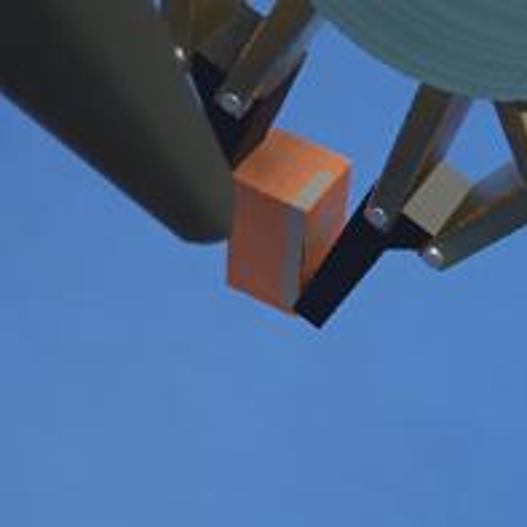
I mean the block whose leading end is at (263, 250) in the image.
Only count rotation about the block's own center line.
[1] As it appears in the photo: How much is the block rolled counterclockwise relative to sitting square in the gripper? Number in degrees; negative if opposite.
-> +19

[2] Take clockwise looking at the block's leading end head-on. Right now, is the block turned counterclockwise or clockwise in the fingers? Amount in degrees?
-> Counterclockwise, 19°

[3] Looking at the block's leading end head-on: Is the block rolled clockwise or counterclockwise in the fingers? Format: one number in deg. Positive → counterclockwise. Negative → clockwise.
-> +19

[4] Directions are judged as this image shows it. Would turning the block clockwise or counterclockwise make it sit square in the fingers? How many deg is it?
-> Clockwise, 19°
